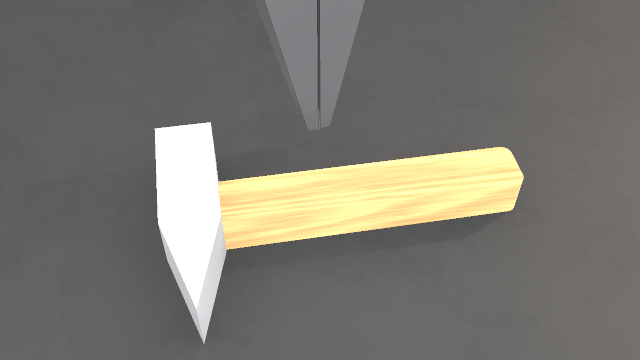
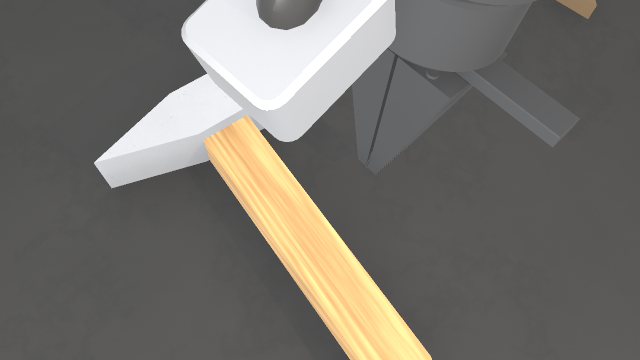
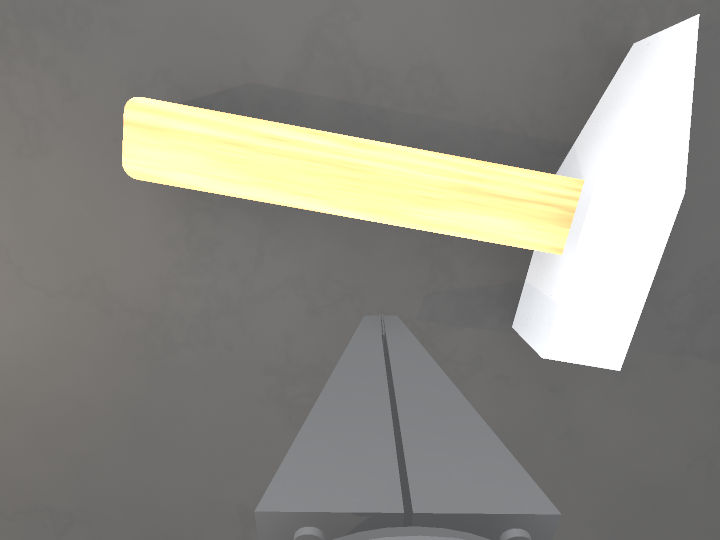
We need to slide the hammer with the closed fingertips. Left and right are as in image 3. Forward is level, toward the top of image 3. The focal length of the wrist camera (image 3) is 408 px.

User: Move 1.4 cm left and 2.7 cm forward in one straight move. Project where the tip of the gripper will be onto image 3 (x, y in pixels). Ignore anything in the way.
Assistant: (344, 259)

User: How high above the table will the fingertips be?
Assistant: 1.5 cm

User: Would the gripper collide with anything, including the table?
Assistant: No.

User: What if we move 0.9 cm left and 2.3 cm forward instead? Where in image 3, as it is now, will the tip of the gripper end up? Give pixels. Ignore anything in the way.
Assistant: (357, 271)

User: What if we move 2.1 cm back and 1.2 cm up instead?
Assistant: (381, 390)

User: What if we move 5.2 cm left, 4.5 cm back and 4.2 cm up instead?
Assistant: (224, 505)

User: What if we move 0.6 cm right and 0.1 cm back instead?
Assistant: (395, 330)
